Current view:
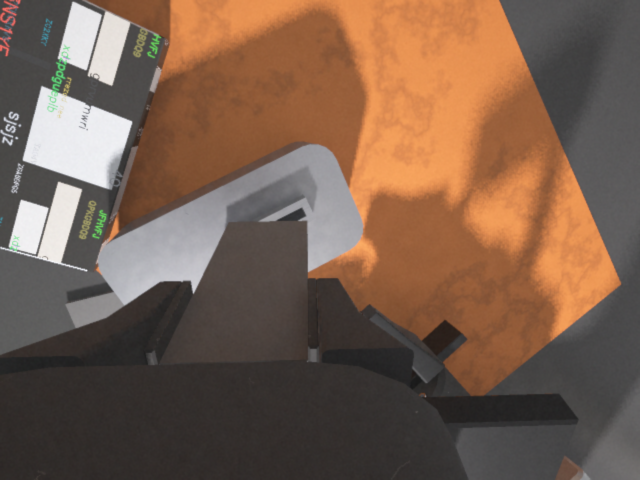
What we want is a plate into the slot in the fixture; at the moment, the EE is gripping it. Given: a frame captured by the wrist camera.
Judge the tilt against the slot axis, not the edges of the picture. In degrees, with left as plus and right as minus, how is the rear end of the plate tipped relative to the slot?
+11°
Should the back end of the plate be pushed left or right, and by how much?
Right, 11°
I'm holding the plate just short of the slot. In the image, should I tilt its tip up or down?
Down
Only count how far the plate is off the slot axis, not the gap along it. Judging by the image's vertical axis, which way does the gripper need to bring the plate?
Down
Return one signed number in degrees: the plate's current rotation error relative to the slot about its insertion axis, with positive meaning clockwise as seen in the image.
23
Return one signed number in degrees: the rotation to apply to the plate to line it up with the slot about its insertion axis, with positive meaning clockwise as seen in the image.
-23
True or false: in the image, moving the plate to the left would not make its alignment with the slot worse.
False
